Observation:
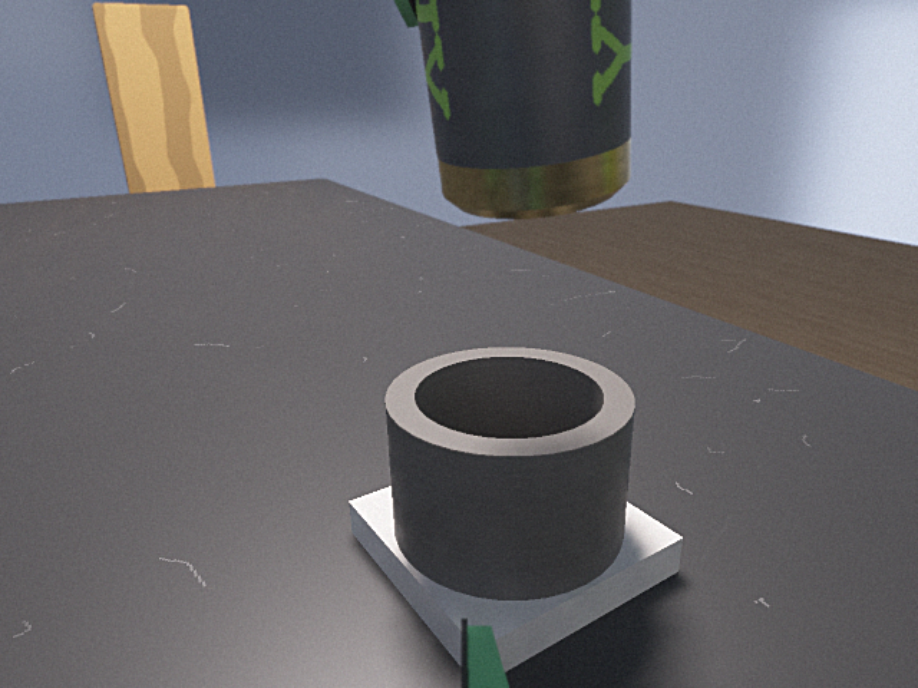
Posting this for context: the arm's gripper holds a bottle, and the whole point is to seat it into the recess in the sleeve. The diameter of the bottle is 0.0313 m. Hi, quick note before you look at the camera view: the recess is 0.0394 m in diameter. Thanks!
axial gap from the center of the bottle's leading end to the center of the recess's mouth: 42.9 mm
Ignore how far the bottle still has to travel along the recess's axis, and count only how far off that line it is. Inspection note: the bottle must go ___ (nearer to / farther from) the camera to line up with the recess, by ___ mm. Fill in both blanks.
Farther from, 11.4 mm
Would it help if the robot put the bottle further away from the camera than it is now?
Yes
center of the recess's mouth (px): (508, 392)
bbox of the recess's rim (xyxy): [415, 356, 603, 438]
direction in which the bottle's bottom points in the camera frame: [0.12, 0.87, 0.48]
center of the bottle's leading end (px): (535, 192)
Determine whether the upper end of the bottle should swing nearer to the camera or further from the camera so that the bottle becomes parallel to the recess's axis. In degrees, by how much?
further, 8°
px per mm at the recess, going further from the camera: 2.1
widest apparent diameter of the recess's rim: 189 px
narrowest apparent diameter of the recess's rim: 82 px
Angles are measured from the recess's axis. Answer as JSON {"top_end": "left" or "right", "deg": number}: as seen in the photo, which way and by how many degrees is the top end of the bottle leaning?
{"top_end": "left", "deg": 5}
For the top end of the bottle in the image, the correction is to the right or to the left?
right
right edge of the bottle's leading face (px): (617, 184)
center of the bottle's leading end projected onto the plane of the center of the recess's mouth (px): (530, 418)
